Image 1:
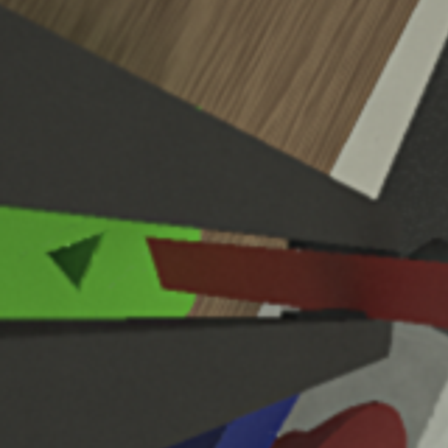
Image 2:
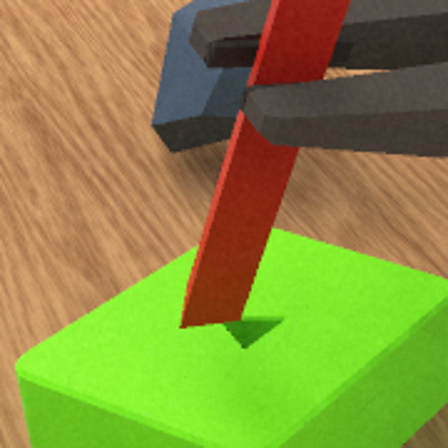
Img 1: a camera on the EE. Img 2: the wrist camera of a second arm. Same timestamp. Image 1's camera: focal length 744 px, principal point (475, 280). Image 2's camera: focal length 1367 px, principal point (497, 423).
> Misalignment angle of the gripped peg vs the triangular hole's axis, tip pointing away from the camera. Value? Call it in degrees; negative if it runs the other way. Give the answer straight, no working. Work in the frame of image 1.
16

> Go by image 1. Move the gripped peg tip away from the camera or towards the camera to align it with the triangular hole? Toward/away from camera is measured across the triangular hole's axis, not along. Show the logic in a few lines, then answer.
Image 1: tip at (166, 256), triangular hole at (77, 258)
Image 2: tip at (202, 311), triangular hole at (249, 327)
Let g be the gap along the axis, d the offset away from image 1's camera, and s the offset downward in image 1
s ≈ -8.7 mm
In image 1 it looks 13.0 mm out along the axis: 0.75 g + 0.66 d + 0.02 s = 13.0
In image 2 it looks -7.8 mm across the axis (right is positive): -0.99 d - 0.13 s = -7.8
Solving: g = 9.6 mm, d = 9.0 mm
=> Towards

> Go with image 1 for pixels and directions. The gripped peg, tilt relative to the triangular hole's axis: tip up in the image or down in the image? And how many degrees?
Down, 15 degrees

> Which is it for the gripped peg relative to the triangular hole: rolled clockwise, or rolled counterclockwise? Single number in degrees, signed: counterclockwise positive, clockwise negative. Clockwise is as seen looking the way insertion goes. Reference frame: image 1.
-26
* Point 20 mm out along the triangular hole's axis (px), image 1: (155, 303)
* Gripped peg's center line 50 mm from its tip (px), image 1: (368, 278)
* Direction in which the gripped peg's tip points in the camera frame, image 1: [-0.88, -0.09, 0.46]
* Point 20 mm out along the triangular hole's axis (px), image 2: (240, 229)
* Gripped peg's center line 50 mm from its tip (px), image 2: (278, 71)
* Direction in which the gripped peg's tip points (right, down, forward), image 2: [-0.37, 0.66, 0.65]
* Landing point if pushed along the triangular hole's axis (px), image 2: (207, 358)
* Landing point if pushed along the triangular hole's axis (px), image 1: (131, 237)
